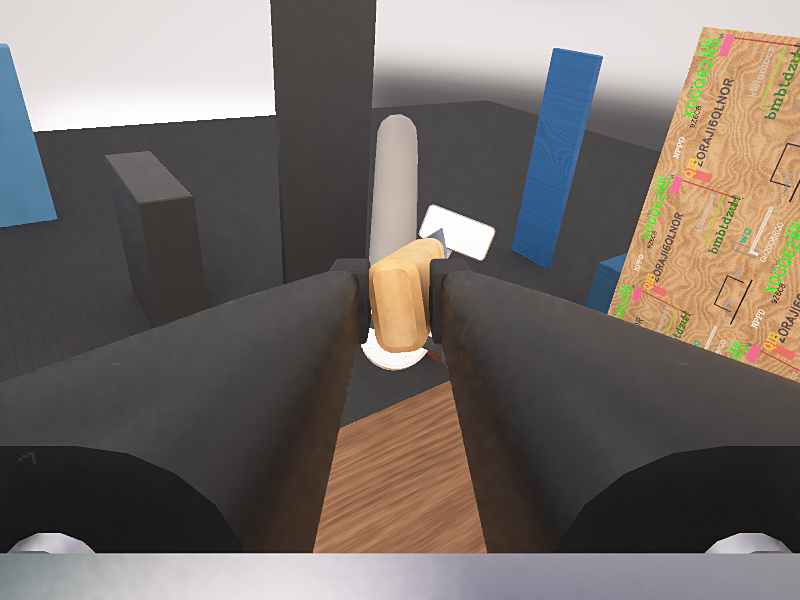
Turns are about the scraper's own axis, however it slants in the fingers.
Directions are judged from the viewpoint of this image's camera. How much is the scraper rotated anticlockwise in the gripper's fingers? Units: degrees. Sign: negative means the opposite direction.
8
